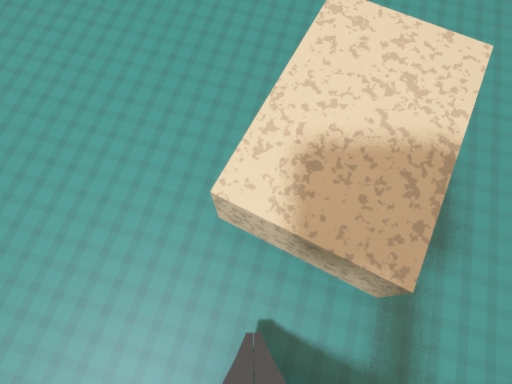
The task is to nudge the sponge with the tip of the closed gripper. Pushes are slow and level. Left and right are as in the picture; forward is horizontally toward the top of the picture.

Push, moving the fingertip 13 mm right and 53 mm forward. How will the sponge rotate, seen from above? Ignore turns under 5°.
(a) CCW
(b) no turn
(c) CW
c

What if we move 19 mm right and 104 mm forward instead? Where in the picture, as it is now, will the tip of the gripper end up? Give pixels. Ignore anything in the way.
[297, 87]
